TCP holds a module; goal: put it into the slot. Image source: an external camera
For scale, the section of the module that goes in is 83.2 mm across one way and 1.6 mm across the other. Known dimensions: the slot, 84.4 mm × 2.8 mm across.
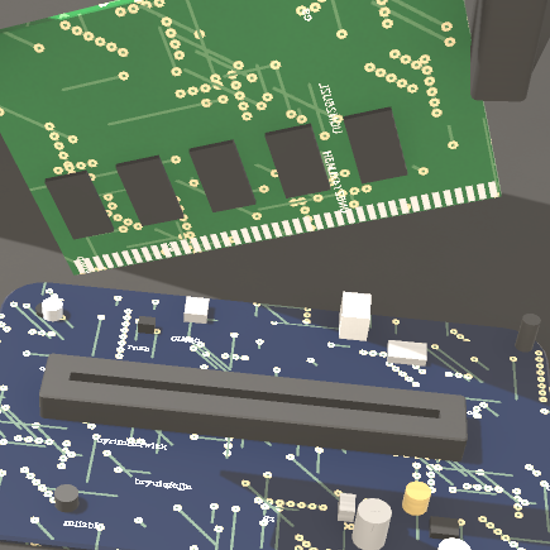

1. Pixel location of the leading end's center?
[277, 235]
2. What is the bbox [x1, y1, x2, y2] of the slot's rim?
[72, 372, 436, 418]
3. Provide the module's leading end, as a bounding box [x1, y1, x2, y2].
[83, 193, 490, 274]
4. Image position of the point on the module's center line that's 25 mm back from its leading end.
[241, 133]
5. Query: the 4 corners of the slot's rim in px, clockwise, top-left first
[74, 372], [436, 409], [436, 418], [72, 380]
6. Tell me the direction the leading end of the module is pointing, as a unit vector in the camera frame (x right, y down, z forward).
[0.32, 0.59, 0.74]
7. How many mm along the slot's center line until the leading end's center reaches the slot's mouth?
58 mm
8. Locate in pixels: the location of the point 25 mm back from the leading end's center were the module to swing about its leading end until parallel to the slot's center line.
[291, 121]
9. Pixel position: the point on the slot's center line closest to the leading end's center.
[277, 184]
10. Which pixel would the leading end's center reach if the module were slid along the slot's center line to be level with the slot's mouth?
[253, 447]
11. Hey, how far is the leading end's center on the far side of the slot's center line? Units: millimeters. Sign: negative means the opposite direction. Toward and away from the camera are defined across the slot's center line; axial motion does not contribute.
-17
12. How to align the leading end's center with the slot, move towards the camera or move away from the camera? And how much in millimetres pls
17 mm away
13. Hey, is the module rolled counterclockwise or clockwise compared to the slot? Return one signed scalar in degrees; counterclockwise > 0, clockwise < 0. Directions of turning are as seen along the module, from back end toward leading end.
0.5
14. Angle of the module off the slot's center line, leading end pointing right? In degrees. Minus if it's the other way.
19.9
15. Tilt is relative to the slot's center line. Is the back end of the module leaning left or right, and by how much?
Left, 19.9°
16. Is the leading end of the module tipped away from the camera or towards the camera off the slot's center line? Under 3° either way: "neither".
away
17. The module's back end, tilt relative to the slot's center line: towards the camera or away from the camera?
towards
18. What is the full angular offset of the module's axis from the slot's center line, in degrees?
20.9
